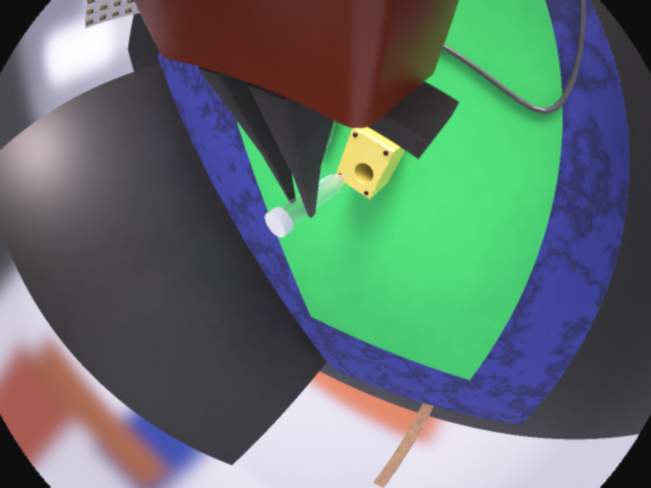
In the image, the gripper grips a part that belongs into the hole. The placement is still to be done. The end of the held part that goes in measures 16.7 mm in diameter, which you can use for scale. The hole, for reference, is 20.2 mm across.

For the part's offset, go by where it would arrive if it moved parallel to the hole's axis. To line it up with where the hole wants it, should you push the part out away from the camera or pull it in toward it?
Pull in
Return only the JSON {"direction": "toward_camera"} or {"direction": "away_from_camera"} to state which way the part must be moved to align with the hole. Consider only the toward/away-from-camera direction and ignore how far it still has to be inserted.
{"direction": "toward_camera"}
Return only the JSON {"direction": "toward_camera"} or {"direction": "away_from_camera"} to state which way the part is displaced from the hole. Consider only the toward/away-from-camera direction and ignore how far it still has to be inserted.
{"direction": "away_from_camera"}
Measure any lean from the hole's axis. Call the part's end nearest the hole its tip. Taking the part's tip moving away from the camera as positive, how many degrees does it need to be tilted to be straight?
2°
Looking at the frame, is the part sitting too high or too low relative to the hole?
Too high
